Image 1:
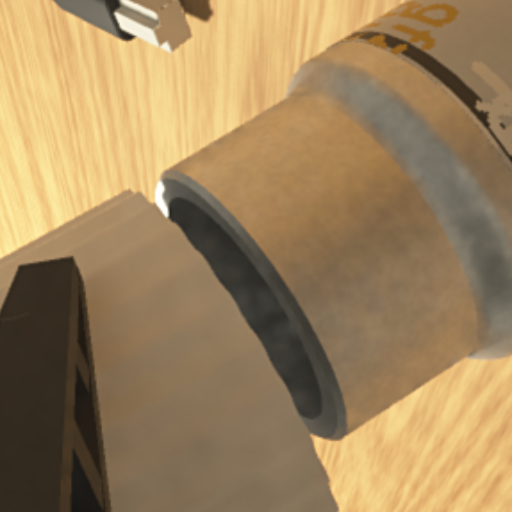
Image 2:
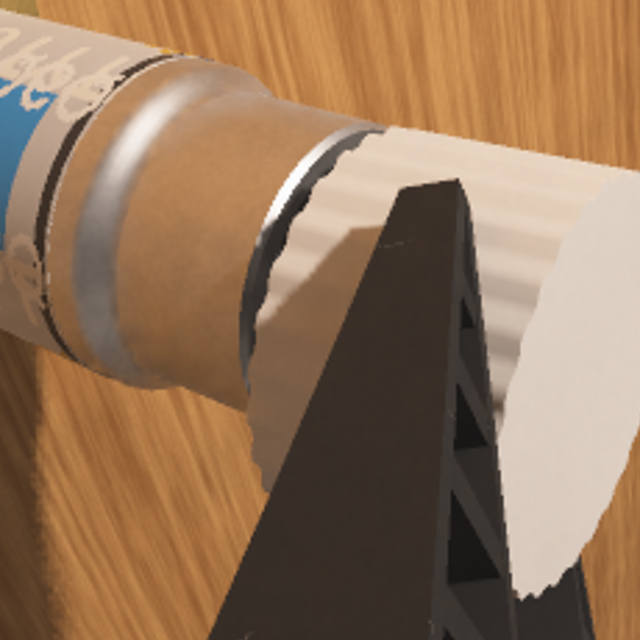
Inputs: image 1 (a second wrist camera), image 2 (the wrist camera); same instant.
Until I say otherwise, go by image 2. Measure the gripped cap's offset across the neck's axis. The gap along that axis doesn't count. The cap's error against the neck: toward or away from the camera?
Toward
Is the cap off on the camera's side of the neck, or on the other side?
the camera's side
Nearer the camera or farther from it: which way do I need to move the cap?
Farther from it.
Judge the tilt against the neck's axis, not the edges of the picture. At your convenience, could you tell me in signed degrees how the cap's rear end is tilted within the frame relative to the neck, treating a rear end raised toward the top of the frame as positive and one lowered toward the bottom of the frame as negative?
+3°
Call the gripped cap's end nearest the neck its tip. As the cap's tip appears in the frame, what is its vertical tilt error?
Tip tilted down
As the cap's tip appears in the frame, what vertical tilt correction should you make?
Tip tilted up
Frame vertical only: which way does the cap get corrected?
Toward the top
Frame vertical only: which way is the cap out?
Toward the bottom
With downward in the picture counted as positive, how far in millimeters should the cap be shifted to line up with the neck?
-3.8 mm
